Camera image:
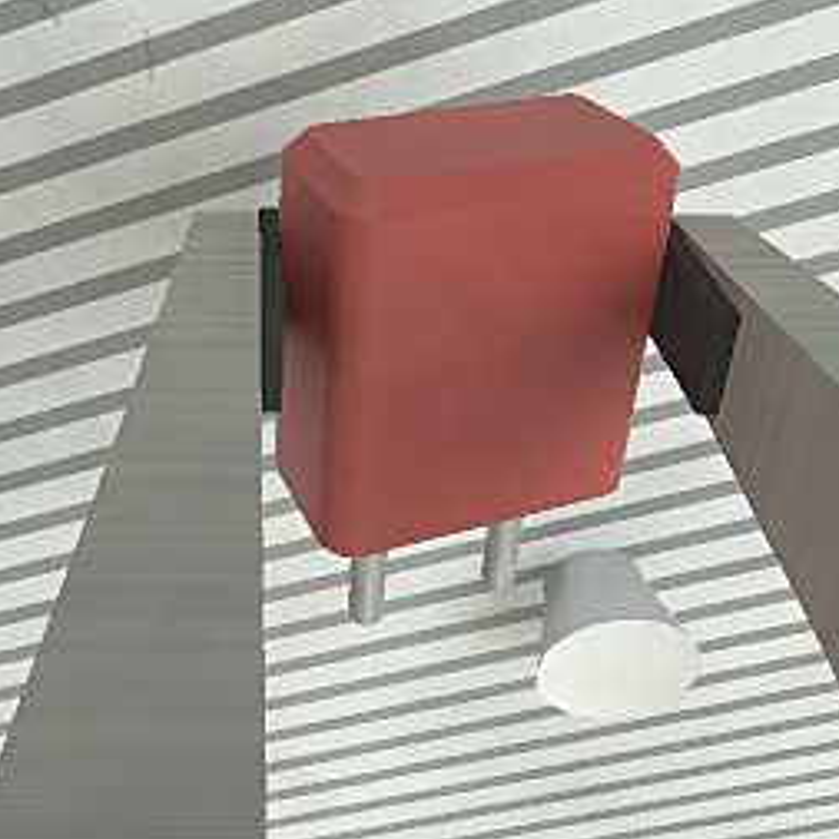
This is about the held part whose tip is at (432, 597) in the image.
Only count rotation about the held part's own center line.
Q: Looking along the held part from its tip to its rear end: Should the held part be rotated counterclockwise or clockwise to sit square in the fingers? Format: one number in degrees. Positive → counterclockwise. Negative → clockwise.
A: 19.4
